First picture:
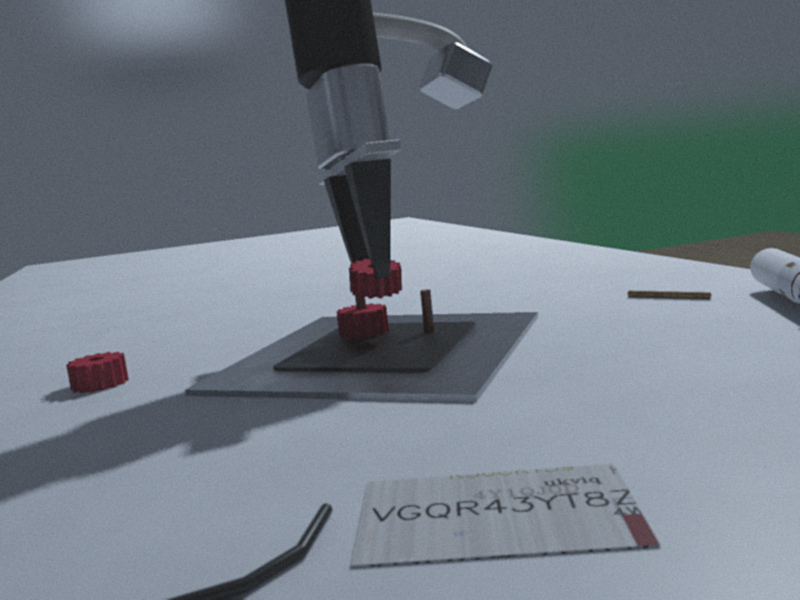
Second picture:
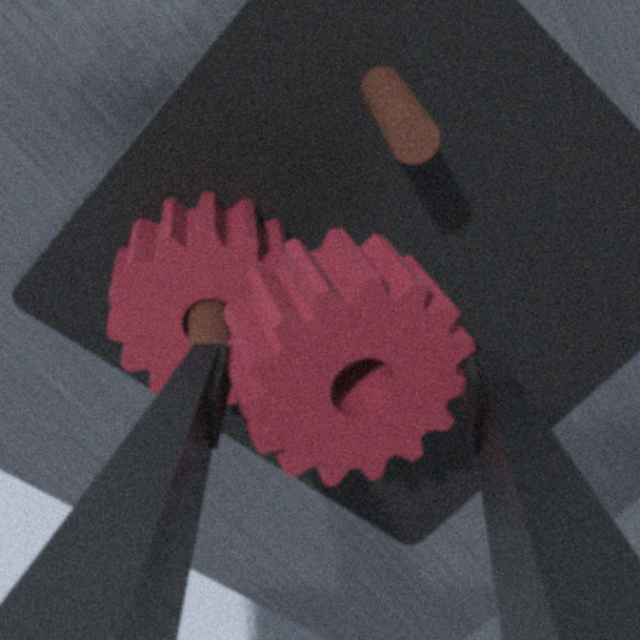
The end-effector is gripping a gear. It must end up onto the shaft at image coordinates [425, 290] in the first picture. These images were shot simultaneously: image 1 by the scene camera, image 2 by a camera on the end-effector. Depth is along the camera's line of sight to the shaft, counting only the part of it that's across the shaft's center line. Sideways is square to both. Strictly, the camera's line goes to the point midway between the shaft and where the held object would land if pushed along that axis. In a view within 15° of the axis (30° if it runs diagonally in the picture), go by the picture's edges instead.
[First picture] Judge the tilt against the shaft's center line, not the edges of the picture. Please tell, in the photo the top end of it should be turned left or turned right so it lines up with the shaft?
left
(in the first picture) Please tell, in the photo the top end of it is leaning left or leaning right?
right
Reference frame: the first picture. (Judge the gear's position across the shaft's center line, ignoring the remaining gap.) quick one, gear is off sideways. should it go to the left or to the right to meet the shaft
to the right
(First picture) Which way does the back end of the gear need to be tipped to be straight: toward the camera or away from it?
The back end needs to be tipped away from the camera.
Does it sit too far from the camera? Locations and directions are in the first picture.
Yes.
